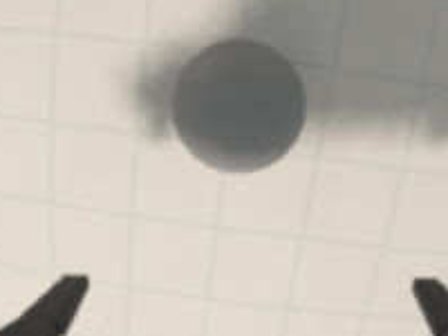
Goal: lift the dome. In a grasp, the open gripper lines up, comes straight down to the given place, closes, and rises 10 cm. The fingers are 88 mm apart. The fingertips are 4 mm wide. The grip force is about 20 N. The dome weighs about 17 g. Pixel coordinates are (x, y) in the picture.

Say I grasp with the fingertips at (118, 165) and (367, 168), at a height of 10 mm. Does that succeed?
No.
